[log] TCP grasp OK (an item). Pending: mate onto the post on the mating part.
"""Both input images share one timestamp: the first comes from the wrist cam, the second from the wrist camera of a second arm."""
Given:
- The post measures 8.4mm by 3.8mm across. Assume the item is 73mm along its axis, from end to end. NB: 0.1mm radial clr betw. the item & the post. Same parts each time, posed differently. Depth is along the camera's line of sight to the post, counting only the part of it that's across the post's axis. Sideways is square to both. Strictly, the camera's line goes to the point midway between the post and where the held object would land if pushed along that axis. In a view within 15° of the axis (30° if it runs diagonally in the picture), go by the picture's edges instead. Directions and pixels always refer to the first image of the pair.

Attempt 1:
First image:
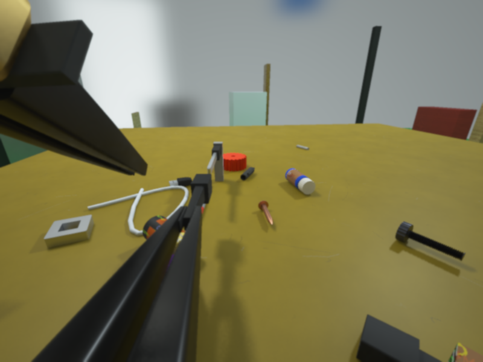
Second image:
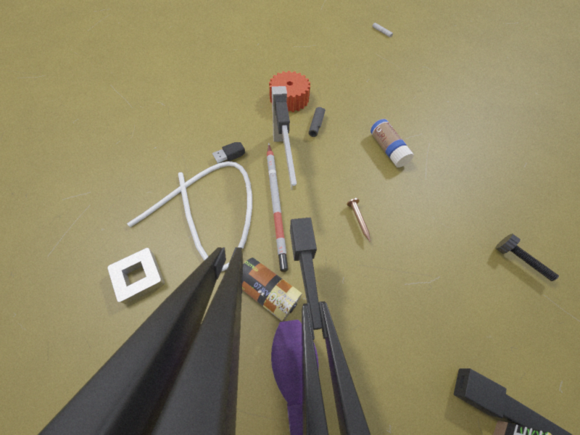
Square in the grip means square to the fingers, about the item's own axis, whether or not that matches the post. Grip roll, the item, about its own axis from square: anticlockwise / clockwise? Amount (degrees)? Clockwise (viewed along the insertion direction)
0°

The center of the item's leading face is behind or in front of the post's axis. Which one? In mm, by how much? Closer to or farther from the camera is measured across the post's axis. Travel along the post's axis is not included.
0.0 mm

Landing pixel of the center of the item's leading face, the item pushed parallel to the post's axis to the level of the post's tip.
(208, 171)

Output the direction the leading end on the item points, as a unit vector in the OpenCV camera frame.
[0.00, -0.37, 0.93]

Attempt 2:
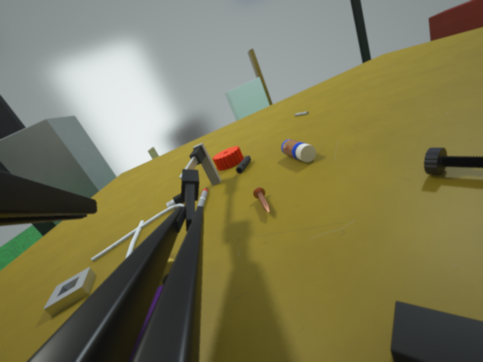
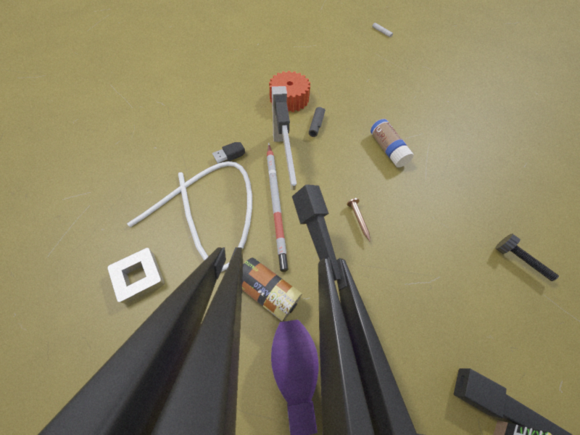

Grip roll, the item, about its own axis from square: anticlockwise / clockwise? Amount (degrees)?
9° clockwise

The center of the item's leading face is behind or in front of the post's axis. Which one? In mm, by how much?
6.9 mm in front

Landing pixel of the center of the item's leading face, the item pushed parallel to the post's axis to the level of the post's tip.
(190, 177)

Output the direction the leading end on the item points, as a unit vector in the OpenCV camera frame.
[-0.20, -0.44, 0.87]

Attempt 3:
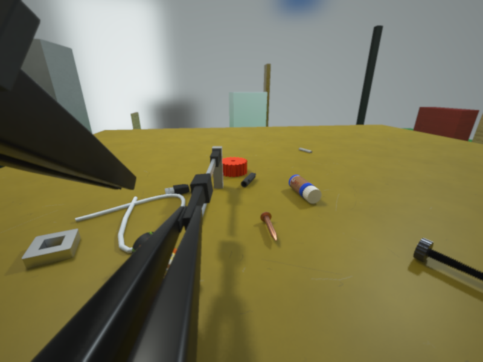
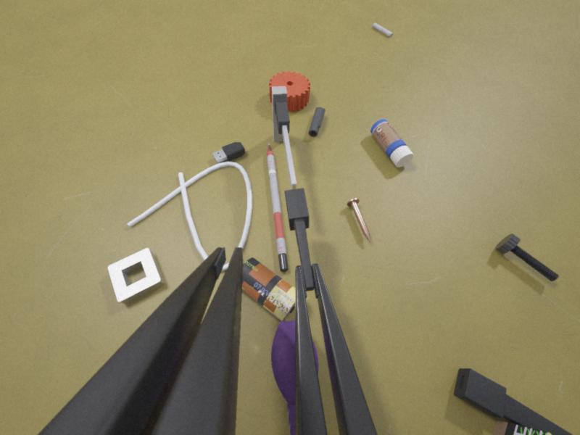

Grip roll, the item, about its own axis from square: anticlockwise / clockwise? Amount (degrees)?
5° anticlockwise

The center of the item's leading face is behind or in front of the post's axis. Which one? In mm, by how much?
1.4 mm in front

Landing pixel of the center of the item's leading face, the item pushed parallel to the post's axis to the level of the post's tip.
(205, 179)

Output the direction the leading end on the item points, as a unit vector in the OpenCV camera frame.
[0.00, -0.37, 0.93]

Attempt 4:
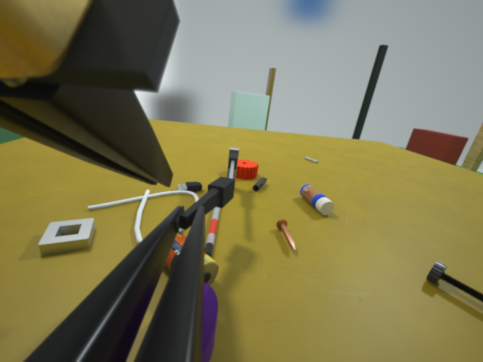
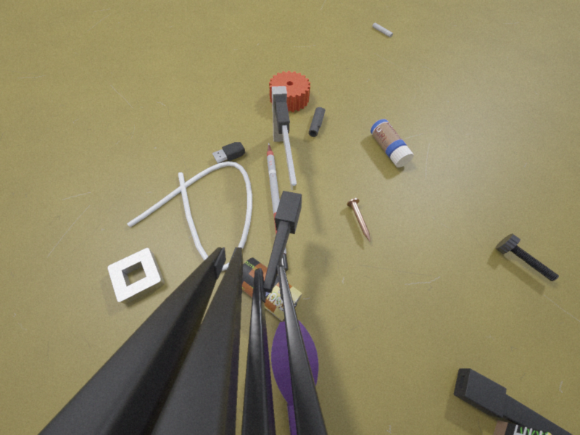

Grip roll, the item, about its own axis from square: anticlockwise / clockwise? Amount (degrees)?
4° clockwise

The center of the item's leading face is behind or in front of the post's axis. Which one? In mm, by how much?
0.5 mm in front

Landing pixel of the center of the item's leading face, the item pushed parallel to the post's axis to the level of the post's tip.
(227, 182)

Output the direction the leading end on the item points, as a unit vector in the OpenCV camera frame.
[0.35, -0.30, 0.89]
